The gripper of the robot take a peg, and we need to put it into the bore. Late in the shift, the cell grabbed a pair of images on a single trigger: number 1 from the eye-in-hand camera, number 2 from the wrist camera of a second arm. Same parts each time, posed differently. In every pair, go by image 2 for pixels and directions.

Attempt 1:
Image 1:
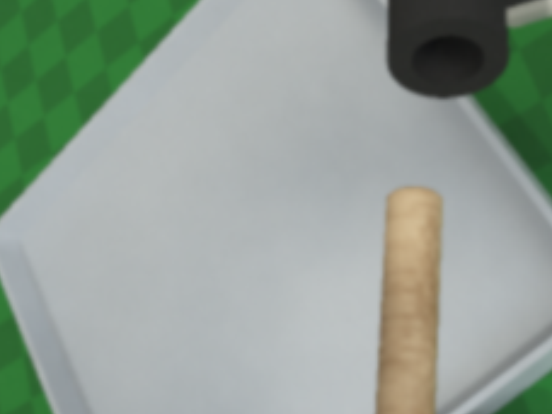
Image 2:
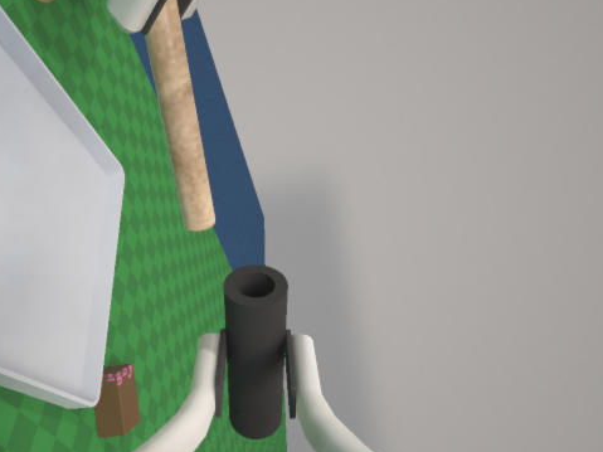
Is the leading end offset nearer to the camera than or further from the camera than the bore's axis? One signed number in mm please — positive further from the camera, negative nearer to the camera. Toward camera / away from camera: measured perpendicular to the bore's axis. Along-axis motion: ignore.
12.9
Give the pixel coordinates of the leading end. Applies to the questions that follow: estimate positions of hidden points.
(200, 225)
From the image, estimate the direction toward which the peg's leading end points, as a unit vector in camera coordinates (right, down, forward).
[0.14, 0.90, 0.40]

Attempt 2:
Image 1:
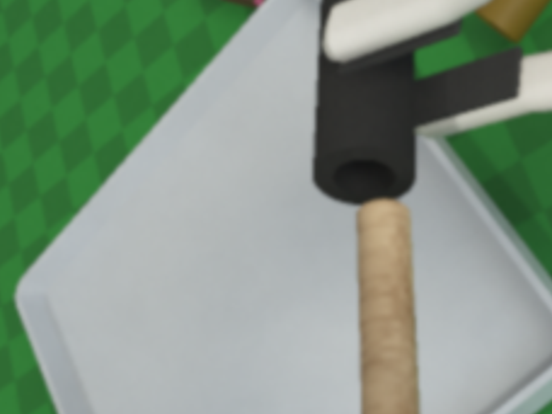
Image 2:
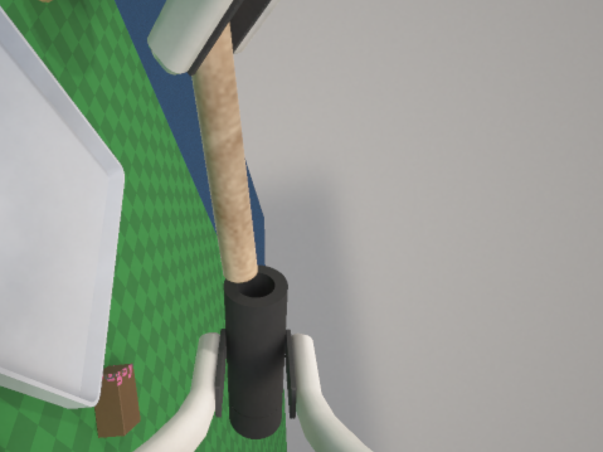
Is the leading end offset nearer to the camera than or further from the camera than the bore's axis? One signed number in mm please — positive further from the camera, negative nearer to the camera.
-0.8
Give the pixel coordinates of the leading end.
(240, 273)
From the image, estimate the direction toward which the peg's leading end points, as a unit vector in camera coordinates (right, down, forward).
[0.11, 0.85, 0.51]

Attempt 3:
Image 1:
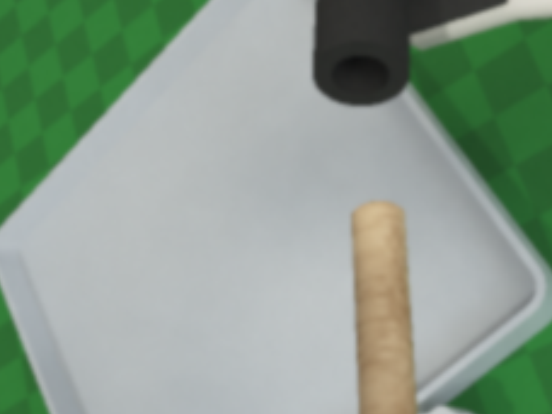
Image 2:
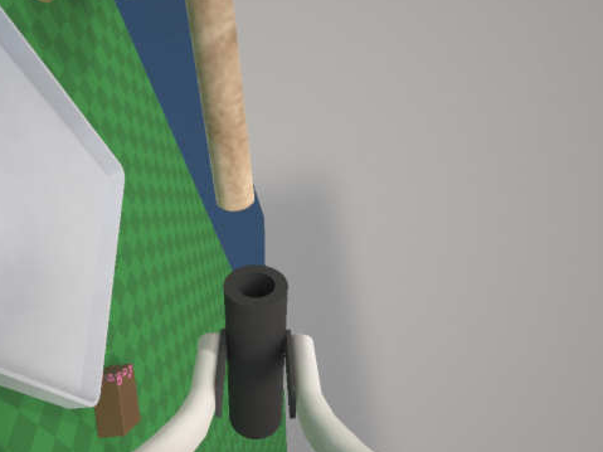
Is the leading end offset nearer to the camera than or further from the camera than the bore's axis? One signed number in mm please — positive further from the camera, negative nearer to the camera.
-0.4
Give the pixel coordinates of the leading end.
(235, 202)
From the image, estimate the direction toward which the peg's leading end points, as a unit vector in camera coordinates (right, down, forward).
[0.11, 0.84, 0.53]

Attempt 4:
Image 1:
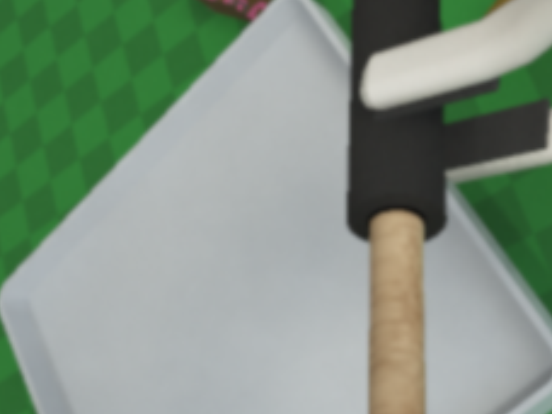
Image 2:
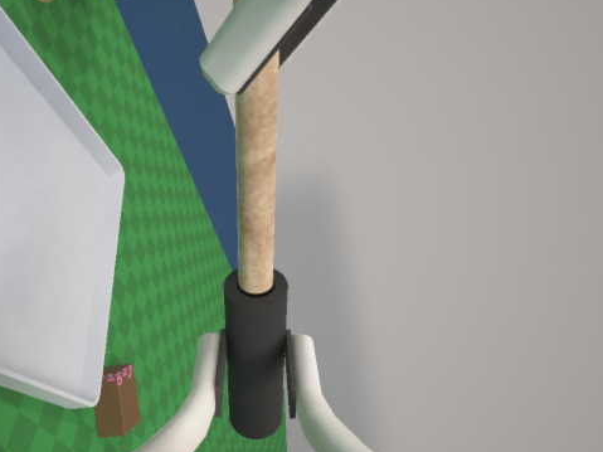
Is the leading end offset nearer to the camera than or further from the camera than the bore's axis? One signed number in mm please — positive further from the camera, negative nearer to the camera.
0.0
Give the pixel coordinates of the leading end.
(255, 284)
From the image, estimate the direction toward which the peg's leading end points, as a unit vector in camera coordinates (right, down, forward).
[0.02, 0.85, 0.53]

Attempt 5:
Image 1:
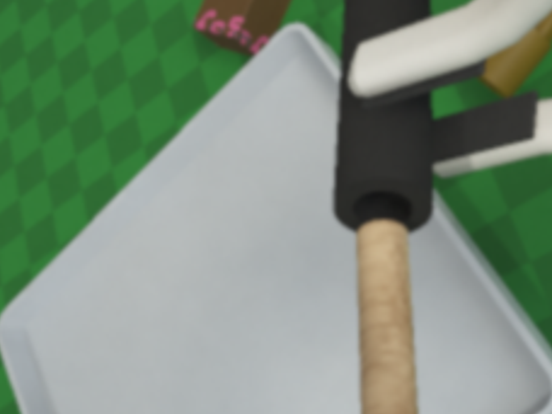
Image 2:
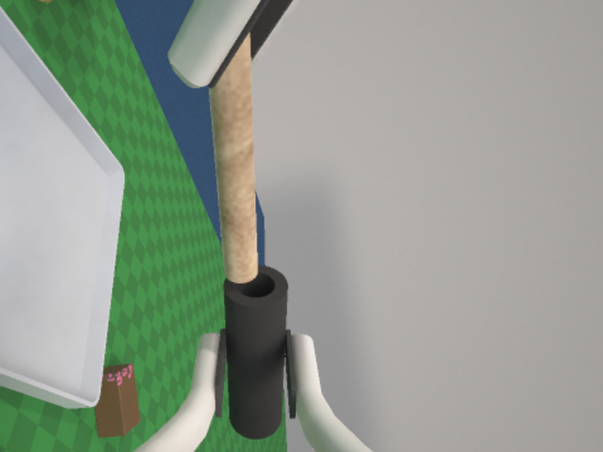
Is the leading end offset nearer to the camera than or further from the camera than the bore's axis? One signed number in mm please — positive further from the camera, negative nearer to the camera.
2.3
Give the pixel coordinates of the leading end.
(241, 273)
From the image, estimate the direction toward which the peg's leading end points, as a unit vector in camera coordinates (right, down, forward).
[0.05, 0.82, 0.57]
